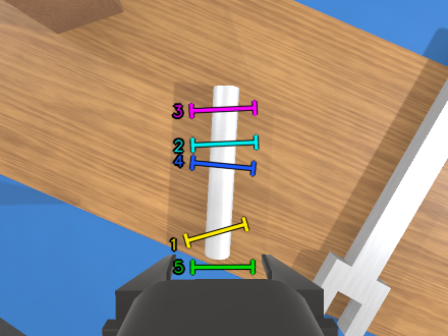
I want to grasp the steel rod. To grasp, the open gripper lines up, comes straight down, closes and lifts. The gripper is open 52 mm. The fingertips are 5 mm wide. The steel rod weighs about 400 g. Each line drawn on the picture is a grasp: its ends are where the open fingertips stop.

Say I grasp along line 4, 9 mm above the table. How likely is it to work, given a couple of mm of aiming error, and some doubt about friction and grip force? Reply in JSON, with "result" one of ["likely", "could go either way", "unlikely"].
{"result": "likely"}
